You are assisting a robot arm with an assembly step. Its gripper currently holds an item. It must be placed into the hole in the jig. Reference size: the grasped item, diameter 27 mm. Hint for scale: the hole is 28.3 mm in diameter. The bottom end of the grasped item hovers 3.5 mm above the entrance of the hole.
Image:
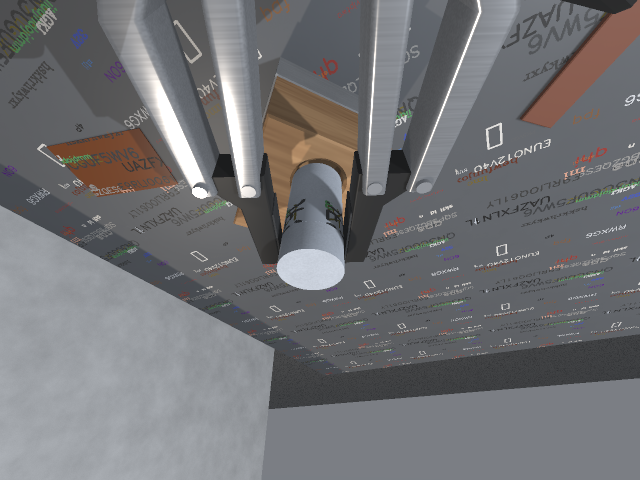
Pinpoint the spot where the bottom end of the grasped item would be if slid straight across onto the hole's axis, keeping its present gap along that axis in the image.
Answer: (318, 187)
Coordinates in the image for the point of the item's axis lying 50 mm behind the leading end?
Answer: (311, 253)
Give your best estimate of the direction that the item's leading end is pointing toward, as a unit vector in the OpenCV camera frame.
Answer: [0.06, -0.73, 0.68]
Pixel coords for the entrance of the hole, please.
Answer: (318, 183)
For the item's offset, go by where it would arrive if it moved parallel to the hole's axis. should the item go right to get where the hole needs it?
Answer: yes
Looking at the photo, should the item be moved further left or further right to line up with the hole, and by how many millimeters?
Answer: Further right, 0.9 mm
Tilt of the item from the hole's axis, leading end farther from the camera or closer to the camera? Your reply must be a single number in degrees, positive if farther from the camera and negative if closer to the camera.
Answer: 3
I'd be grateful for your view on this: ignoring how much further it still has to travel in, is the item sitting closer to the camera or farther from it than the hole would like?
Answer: closer
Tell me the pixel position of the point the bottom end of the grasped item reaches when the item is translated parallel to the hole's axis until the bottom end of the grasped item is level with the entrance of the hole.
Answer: (316, 180)
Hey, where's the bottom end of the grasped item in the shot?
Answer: (316, 184)
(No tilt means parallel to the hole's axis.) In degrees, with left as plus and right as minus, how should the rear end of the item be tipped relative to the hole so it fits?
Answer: -2°
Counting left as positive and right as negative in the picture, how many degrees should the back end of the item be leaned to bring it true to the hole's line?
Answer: -2°
